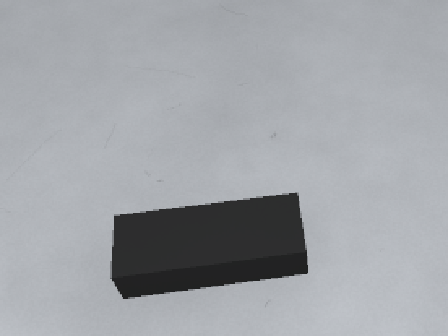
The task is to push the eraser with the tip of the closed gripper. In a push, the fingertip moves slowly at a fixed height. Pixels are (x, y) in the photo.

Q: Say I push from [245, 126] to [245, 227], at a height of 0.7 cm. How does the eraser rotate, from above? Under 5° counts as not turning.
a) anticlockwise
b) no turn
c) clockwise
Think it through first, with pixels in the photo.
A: In the photo, it goes mostly down.
The center of mass is at [212, 244].
The push's line passes right of the center of mass.
Pushing down, right of the center of mass, turns it clockwise.
Answer: c
